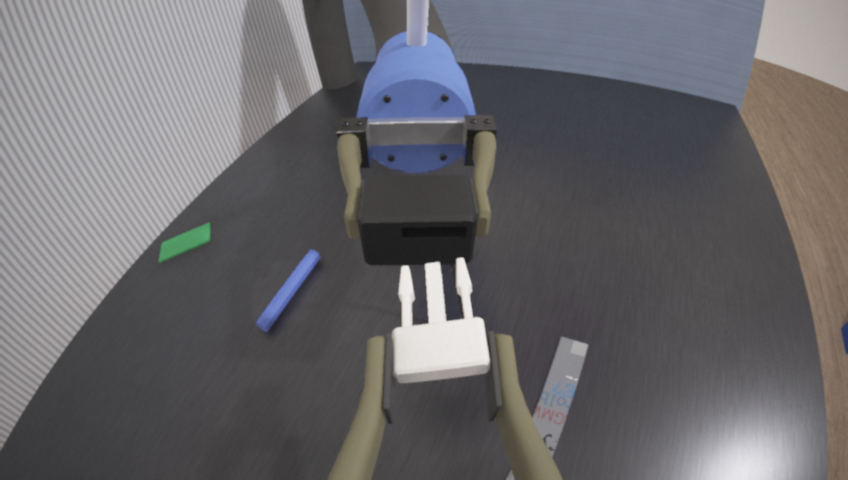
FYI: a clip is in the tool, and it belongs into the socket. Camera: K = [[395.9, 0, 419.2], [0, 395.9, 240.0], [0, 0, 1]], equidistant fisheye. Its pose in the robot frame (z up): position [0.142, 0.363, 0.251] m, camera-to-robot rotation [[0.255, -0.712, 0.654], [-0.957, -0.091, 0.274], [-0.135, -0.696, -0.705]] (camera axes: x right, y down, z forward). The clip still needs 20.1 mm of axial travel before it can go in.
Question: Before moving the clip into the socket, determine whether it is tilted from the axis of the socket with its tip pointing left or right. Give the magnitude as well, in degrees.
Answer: 2° left
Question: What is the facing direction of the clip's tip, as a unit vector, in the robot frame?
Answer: [0.95, 0.30, -0.02]
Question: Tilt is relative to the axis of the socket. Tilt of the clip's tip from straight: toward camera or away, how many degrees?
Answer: Away, 3°
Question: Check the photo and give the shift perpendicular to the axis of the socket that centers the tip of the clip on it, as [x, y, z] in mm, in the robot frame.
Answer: [0.3, -1.0, -1.6]
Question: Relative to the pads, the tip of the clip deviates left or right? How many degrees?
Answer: 2° left
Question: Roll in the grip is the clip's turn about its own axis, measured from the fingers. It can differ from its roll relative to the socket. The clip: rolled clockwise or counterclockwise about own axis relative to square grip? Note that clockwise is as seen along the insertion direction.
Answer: Counterclockwise
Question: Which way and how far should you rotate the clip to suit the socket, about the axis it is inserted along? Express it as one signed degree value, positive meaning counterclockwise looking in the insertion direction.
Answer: -9°
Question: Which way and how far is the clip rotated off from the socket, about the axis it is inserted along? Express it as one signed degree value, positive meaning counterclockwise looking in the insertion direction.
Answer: +9°
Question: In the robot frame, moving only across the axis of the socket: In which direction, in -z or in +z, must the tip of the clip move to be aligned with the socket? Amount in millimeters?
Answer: 1.6 mm -z
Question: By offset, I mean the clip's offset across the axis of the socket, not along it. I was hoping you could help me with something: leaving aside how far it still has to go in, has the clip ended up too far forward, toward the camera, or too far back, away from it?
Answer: forward
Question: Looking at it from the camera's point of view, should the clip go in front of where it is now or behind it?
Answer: behind
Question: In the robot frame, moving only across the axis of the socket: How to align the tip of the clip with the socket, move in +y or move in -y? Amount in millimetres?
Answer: 1.0 mm -y
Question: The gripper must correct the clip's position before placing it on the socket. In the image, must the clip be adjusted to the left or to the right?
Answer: To the right
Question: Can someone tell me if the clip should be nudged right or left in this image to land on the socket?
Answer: It should be nudged right.
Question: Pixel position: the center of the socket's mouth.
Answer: (434, 232)
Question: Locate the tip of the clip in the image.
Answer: (433, 267)
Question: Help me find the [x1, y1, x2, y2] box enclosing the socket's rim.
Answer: [401, 226, 467, 238]
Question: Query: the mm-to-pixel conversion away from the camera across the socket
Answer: 1.7
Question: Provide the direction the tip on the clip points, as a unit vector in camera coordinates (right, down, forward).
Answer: [-0.04, -0.69, 0.72]
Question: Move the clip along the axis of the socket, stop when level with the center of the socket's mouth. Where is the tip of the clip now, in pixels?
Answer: (431, 230)
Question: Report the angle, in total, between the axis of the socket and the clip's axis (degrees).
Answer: 3
